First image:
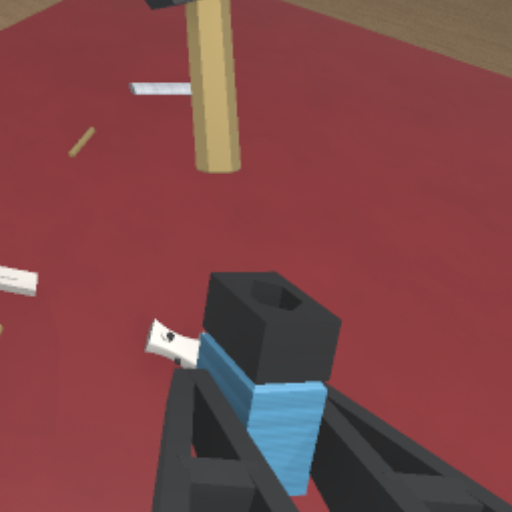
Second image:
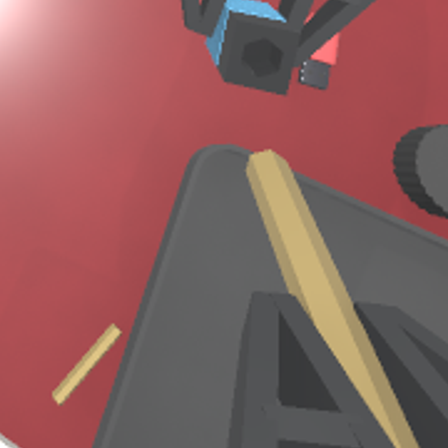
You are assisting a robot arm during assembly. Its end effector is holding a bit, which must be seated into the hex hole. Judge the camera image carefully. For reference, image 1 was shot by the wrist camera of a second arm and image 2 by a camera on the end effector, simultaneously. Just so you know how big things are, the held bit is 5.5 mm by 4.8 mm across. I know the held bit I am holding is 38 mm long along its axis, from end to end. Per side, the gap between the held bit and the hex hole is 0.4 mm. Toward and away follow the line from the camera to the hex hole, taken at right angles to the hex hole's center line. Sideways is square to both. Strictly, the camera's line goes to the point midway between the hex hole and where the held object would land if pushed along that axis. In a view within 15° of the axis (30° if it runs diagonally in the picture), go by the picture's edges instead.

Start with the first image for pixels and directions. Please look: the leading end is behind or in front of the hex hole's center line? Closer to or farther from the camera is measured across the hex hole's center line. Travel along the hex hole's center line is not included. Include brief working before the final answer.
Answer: The first image: leading end at (218, 170), hex hole at (271, 294)
The second image: leading end at (265, 164), hex hole at (261, 57)
Let g be the gap along the axis, d the offset away from the first image's camera, and s the offset to the right in the first image
s ≈ -8.0 mm
In the first image it looks 13.8 mm out along the axis: 0.9 g + 0.44 d + 0.03 s = 13.8
In the second image it looks -8.3 mm across the axis (right is positive): -1.0 d - 0.09 s = -8.3
Solving: g = 11.2 mm, d = 9.0 mm
Answer: behind
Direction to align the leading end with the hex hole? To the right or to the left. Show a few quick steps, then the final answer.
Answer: Leading end at (218, 170), hex hole at (271, 294)
Gap along the axis ≈ 11.2 mm
Pushed straight in, it lands at (207, 245)
Its miss has a component of 71.3 px to the left
Scale that way ≈ 8.92 px/mm
Offset = 71.3 / 8.92 = 8.0 mm
Answer: right
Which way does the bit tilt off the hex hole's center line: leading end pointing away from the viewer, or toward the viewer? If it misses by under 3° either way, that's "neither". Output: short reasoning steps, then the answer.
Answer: If it were straight, the bit would be seen about 74° from end-on
It's seen about 81° from end-on
Its rear end leans 81 - 74 = 7° away from the viewer, so its leading end points toward the viewer
Answer: toward
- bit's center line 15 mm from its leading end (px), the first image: (211, 62)
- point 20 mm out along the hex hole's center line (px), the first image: (300, 131)
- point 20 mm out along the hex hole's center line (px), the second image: (296, 104)
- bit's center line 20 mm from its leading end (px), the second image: (314, 286)
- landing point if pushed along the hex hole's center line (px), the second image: (249, 132)
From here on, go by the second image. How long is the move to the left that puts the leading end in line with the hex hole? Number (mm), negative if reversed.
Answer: -7.3
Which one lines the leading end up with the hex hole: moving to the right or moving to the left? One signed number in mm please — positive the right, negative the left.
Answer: 7.3
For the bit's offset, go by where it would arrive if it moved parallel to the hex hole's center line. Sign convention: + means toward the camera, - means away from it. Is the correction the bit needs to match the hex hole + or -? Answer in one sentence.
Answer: The correction is +.
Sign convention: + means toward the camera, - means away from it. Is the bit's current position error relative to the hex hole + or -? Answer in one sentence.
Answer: The error is -.
